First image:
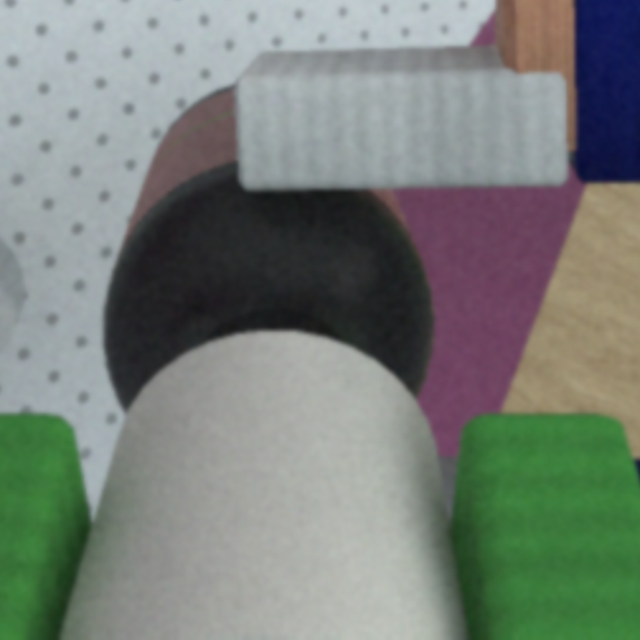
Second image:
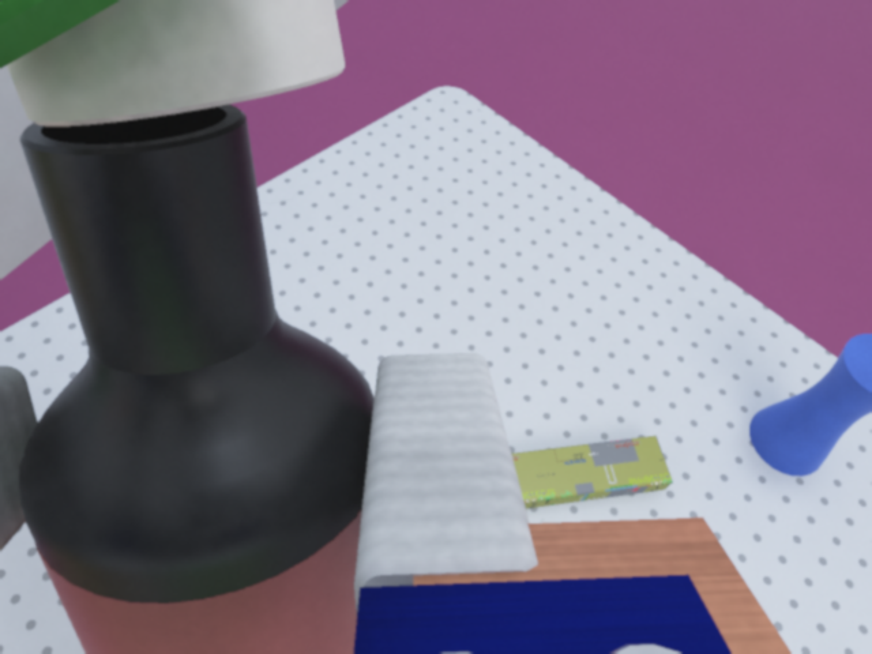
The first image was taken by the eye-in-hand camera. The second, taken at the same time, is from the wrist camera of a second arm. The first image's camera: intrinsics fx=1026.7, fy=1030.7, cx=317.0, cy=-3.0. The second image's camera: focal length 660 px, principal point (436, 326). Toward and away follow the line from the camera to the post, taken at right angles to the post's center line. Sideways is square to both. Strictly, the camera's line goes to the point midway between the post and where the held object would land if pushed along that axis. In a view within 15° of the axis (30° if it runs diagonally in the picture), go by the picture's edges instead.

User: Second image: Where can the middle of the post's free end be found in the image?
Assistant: (137, 120)
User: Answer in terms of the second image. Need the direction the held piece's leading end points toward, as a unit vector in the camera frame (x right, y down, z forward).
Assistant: [0.12, 0.88, 0.46]
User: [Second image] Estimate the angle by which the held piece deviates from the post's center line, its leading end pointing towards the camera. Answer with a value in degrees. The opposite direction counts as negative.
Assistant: +6
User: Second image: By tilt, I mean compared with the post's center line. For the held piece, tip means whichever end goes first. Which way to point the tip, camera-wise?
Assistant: Away from the camera.
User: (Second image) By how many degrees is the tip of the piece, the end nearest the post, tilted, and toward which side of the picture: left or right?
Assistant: 5° to the right
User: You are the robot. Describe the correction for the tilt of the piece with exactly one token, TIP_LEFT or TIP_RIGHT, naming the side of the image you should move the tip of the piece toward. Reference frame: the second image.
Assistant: TIP_LEFT
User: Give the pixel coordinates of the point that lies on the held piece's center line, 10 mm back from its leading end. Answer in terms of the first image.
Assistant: (269, 596)
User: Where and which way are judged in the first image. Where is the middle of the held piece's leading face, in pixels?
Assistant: (276, 473)
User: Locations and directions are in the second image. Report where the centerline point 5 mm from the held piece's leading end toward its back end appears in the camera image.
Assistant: (174, 15)
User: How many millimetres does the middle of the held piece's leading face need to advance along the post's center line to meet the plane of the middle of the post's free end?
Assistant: 1.9 mm
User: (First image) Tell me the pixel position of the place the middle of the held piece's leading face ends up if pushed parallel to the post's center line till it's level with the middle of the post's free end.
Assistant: (275, 457)
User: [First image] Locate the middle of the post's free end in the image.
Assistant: (277, 520)
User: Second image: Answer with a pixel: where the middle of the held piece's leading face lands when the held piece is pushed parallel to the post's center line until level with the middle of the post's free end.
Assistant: (201, 119)
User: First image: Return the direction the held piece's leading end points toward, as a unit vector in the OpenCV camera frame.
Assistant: [0.00, -0.24, 0.97]
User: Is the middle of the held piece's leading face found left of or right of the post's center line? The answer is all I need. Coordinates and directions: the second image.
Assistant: right
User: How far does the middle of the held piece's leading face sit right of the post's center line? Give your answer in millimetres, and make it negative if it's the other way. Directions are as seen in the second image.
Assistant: +4.3
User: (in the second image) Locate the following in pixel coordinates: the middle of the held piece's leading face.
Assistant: (196, 92)
